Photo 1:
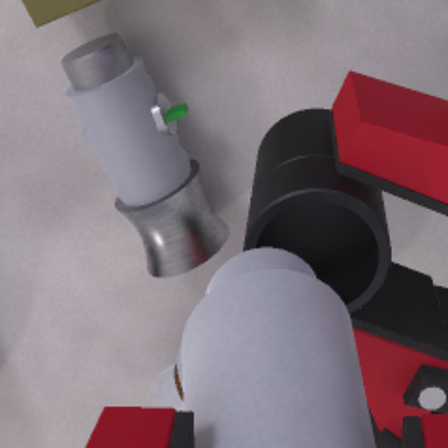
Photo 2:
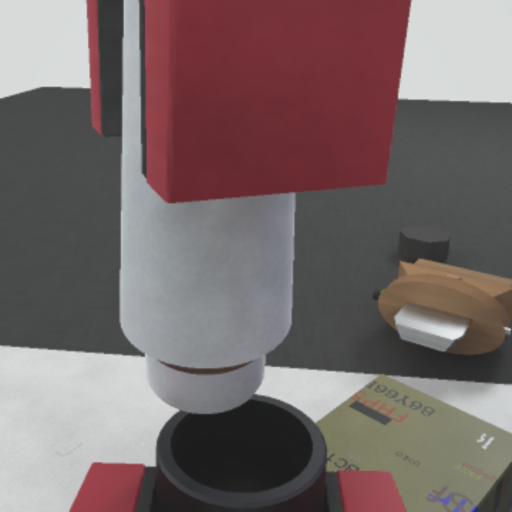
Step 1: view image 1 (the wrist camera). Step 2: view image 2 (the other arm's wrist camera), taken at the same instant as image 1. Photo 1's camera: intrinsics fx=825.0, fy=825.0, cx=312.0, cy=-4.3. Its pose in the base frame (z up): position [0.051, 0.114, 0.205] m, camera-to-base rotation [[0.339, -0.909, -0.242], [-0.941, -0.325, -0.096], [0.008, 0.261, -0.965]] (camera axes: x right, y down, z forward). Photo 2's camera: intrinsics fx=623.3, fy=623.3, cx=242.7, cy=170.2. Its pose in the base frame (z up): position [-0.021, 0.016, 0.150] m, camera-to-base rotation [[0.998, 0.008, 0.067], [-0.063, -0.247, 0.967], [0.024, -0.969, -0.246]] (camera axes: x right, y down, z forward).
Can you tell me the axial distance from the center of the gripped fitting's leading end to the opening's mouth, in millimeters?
6.0 mm

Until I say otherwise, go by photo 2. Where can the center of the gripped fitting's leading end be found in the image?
(205, 373)

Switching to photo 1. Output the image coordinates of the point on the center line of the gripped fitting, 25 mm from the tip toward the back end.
(278, 430)

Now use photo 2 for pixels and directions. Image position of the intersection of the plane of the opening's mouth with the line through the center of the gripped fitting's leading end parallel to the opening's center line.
(204, 410)

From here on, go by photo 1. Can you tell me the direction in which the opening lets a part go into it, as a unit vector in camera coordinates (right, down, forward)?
[0.00, -0.26, 0.97]

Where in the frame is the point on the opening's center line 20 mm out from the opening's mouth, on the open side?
(317, 344)

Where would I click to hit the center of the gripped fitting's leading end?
(262, 294)

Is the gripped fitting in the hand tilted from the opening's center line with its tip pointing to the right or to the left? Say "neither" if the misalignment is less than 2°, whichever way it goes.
left

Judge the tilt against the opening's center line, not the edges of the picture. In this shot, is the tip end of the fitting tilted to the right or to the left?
It's tilted to the left.

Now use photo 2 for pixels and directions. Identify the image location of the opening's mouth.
(241, 440)

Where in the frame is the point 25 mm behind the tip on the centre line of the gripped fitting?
(208, 212)

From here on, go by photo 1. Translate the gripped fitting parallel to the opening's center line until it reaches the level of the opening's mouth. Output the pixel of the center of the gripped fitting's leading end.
(265, 270)

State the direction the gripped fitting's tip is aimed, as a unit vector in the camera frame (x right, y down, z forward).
[-0.13, -0.29, 0.95]

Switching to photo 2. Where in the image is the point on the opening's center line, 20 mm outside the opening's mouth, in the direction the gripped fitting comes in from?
(245, 302)

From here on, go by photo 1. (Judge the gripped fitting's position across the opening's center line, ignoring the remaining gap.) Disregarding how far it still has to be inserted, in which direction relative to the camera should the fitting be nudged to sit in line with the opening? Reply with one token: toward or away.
toward

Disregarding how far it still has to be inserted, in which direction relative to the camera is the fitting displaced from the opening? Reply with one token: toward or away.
away

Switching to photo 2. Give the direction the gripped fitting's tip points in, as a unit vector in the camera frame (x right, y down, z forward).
[-0.04, 0.93, 0.37]

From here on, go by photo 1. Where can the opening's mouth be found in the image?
(317, 257)

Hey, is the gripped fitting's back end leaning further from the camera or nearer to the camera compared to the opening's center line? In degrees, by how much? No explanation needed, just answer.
further, 2°

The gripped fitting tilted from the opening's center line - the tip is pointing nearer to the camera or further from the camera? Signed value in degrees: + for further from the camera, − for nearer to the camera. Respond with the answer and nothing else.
-2
